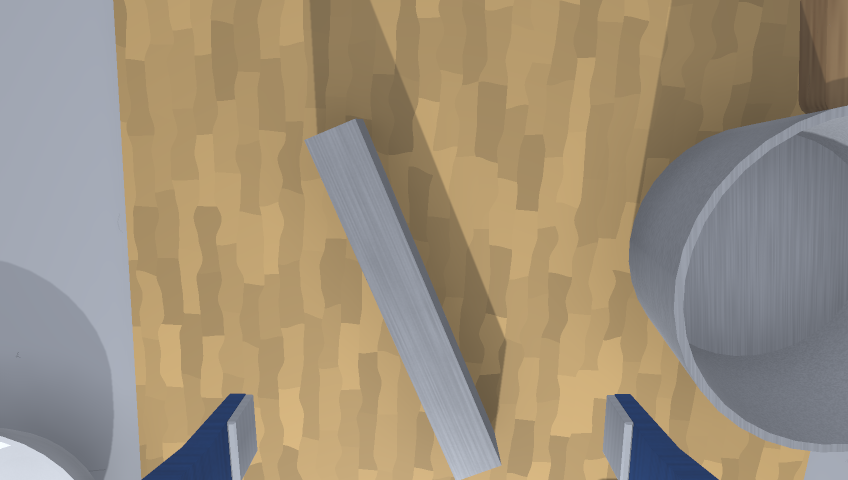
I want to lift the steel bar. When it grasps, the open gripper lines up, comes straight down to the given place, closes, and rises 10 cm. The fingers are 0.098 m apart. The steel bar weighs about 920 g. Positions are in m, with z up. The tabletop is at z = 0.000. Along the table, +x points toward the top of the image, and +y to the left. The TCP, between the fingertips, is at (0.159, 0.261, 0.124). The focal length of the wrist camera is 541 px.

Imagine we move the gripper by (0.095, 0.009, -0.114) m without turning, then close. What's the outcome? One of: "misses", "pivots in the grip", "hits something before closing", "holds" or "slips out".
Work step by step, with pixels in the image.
Open fingertips: (300, 95) and (518, 94)
Their height above the table: 0.010 m
Way in: clear.
Between the pads: nothing. They close 0.002 m to the side of it.
Answer: misses
